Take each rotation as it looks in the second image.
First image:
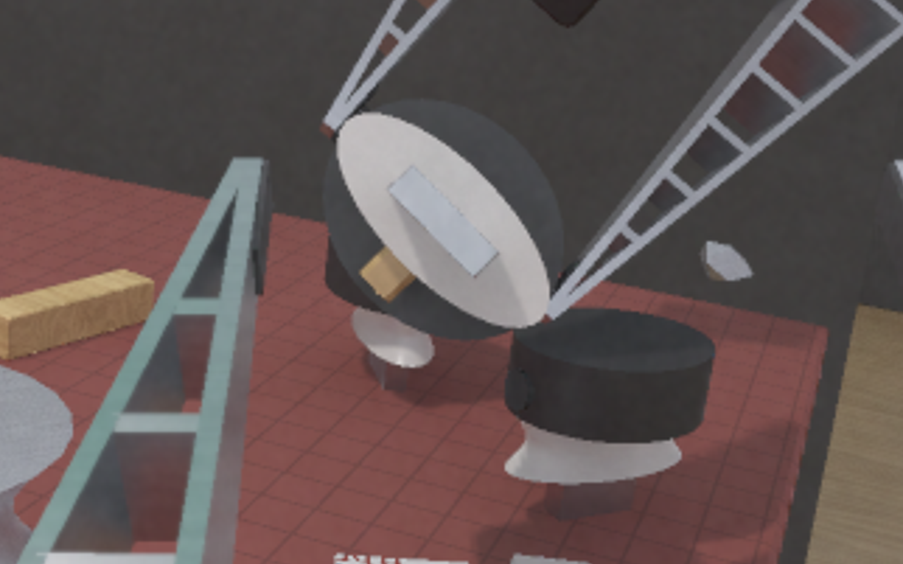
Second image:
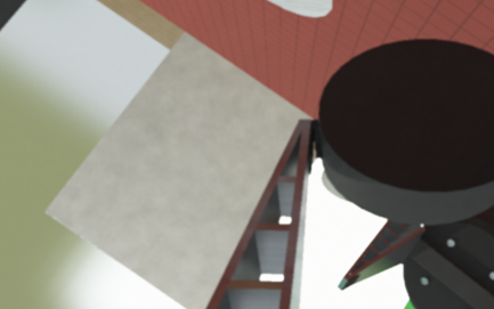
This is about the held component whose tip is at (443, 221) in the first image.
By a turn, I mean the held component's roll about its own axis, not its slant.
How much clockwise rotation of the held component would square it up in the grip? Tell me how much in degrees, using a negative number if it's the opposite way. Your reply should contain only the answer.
+5
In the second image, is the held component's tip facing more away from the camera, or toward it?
Away
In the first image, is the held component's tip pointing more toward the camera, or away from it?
Toward
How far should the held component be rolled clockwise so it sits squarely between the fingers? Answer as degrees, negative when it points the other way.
+5
